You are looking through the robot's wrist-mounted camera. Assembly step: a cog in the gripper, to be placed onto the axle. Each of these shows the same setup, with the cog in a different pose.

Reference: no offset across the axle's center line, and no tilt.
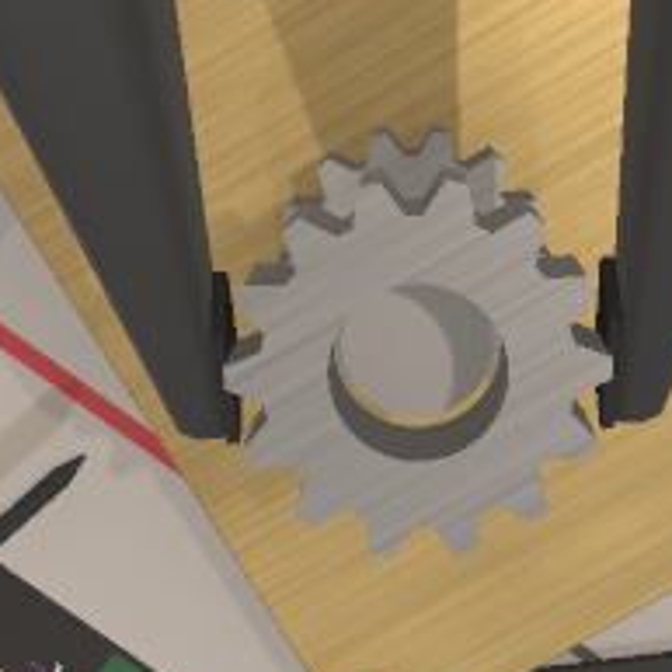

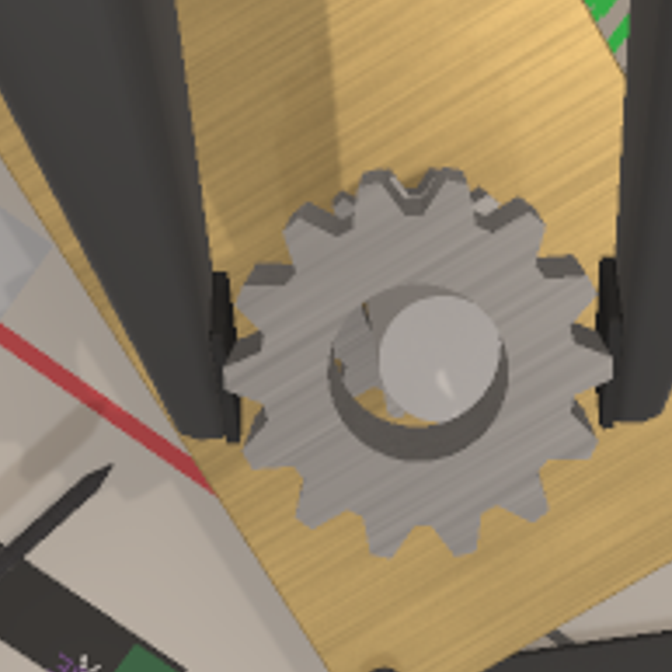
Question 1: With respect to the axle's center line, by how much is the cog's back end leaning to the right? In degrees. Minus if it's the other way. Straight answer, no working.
-3

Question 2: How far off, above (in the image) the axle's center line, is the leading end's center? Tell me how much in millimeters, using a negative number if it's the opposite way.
6.5
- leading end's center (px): (417, 345)
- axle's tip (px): (443, 359)
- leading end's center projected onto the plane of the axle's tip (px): (402, 298)
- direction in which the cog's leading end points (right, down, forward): [-0.02, -0.22, 0.97]

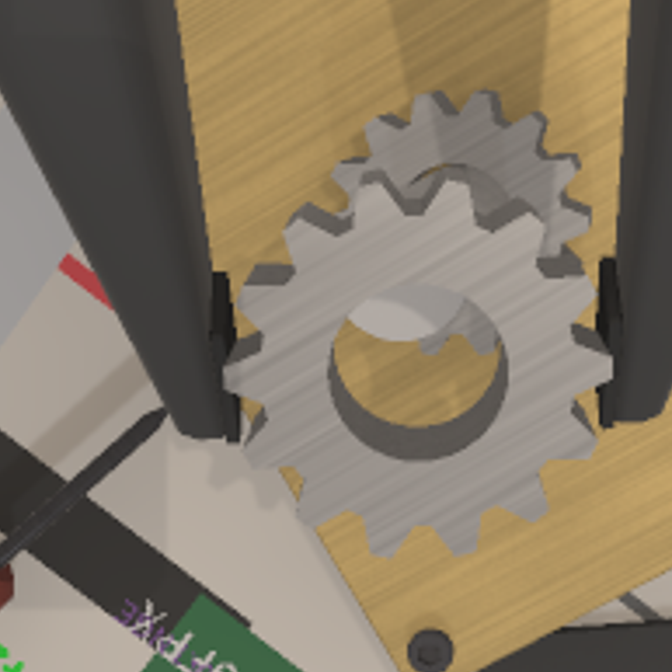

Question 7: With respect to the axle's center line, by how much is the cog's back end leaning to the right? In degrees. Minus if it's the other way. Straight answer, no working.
8

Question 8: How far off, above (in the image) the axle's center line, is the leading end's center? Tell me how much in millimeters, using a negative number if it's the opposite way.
-4.9
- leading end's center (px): (417, 345)
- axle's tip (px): (399, 271)
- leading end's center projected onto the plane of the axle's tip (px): (436, 322)
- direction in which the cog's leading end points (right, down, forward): [-0.02, -0.22, 0.97]

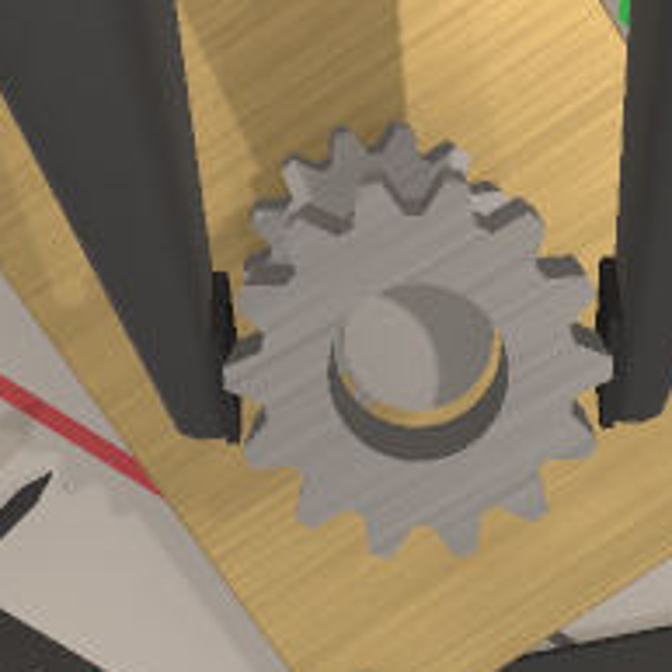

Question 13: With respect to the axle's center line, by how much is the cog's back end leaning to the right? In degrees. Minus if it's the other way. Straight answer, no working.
-4

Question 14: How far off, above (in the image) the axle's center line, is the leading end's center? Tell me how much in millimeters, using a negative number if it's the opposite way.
-0.5
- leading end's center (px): (417, 345)
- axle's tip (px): (419, 337)
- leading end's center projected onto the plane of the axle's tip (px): (416, 342)
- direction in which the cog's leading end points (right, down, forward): [-0.02, -0.22, 0.97]

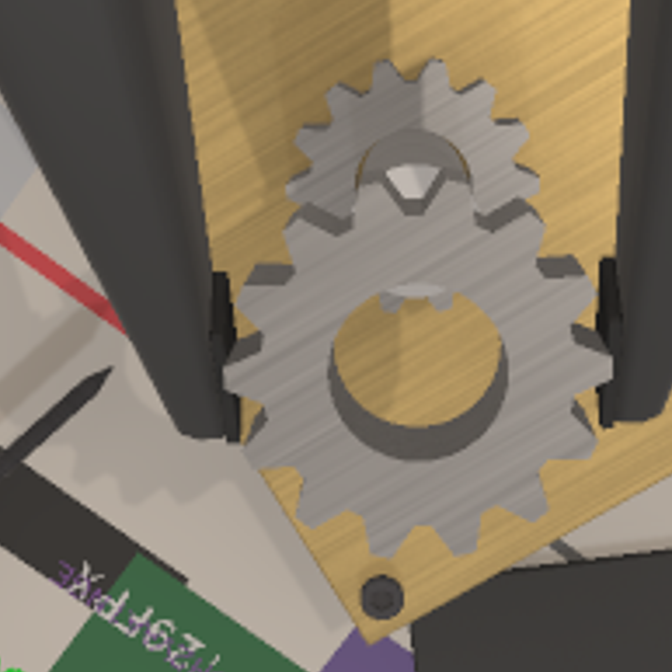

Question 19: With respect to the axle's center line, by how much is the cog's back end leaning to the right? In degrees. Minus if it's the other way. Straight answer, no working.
0

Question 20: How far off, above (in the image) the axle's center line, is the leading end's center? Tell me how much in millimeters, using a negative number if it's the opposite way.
-7.1
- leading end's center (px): (417, 345)
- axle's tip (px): (415, 231)
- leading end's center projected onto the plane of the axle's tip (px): (415, 301)
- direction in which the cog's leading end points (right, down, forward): [-0.02, -0.22, 0.97]

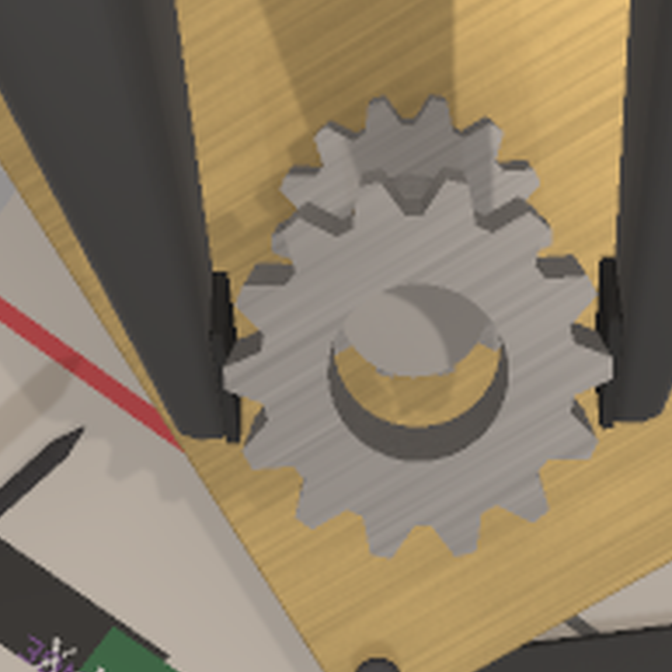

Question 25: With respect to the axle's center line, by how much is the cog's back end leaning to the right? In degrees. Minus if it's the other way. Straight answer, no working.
0

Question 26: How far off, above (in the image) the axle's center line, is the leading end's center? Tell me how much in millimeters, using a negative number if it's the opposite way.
-3.5
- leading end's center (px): (417, 345)
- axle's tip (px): (413, 303)
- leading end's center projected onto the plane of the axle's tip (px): (417, 341)
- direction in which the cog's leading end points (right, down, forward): [-0.02, -0.22, 0.97]

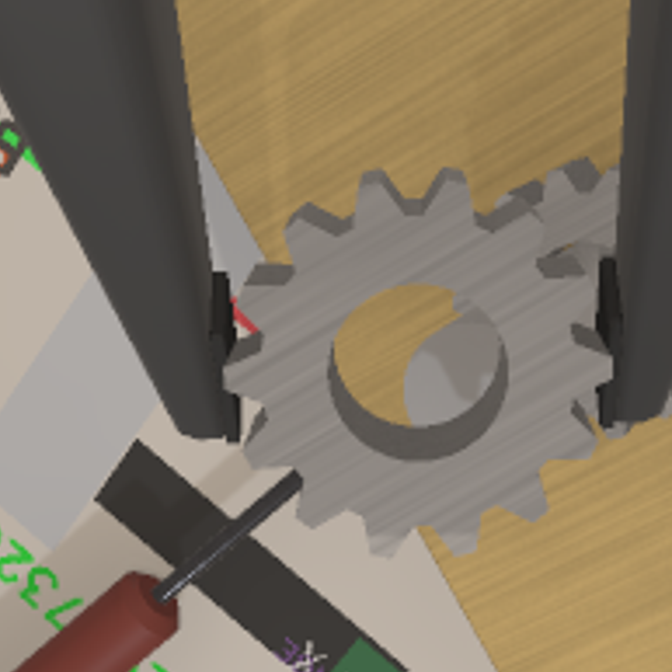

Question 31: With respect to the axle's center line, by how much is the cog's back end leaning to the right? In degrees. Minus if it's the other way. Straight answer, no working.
18

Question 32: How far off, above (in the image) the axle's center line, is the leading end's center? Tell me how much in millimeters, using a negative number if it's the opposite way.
5.8
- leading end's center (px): (417, 345)
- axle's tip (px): (472, 394)
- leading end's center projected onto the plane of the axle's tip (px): (438, 331)
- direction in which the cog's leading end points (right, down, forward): [-0.02, -0.22, 0.97]
